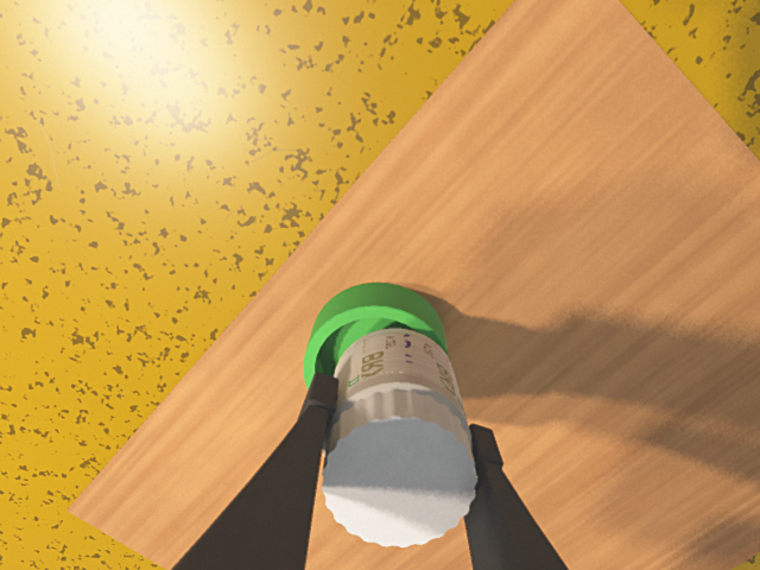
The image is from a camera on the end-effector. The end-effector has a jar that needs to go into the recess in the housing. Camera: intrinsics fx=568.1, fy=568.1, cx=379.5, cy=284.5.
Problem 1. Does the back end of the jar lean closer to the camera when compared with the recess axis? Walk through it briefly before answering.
If it were straight, the jar would be seen about 33° from end-on
It's seen about 28° from end-on
Its back end leans 33 - 28 = 5° closer to the camera, so its leading end points farther from the camera
So: Yes
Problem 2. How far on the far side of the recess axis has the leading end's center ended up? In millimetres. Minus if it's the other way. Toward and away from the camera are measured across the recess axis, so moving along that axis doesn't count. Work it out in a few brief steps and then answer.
Leading end at (394, 381), recess at (376, 373)
Gap along the axis ≈ 1.8 mm
Pushed straight in, it lands at (394, 378)
Its miss has a component of 4.7 px farther from the camera
Scale that way ≈ 2.67 px/mm
Offset = 4.7 / 2.67 = 1.8 mm
So: 1.8
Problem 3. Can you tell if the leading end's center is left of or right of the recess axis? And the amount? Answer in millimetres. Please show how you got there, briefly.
Leading end at (394, 381), recess at (376, 373)
Gap along the axis ≈ 1.8 mm
Pushed straight in, it lands at (394, 378)
Its miss has a component of 18.0 px right
Scale that way ≈ 3.11 px/mm
Offset = 18.0 / 3.11 = 5.8 mm
So: 5.8 mm right
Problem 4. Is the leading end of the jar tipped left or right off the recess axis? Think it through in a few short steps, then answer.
Leading end at (394, 381)
50 mm back along its center line: (399, 481)
If it were straight, that would be at (392, 496)
The difference has a component of 5.7 px right
At about 4.23 px/mm, that's 5.7 / 4.23 = 1.3 mm
Its back end leans asin(1.3 / 50) = 1° that way, so its leading end points left
So: Left
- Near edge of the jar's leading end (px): (396, 331)
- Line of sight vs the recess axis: 32 degrees
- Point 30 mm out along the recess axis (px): (372, 432)
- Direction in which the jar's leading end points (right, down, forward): [0.00, -0.31, 0.95]
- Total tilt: 5 degrees
